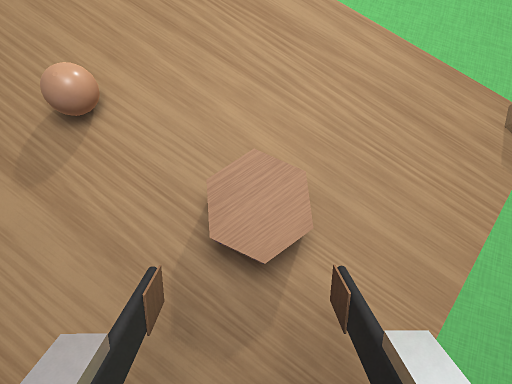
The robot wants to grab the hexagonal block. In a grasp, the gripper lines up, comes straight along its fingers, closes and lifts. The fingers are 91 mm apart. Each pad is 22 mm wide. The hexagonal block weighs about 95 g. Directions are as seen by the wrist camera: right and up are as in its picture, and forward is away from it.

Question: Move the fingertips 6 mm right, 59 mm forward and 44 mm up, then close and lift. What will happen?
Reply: It's held firmly, and lifts cleanly.

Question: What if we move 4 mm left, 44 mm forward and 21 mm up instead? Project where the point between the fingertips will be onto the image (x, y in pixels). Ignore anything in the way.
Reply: (244, 233)

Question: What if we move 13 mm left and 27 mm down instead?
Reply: (223, 332)

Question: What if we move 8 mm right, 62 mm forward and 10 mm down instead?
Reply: (260, 270)

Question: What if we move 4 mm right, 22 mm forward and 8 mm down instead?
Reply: (255, 285)

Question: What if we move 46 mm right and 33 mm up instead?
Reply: (333, 222)

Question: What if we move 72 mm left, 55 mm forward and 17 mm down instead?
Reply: (150, 283)

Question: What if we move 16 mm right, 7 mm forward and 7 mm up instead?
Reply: (277, 266)

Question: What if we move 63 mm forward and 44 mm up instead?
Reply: (250, 199)
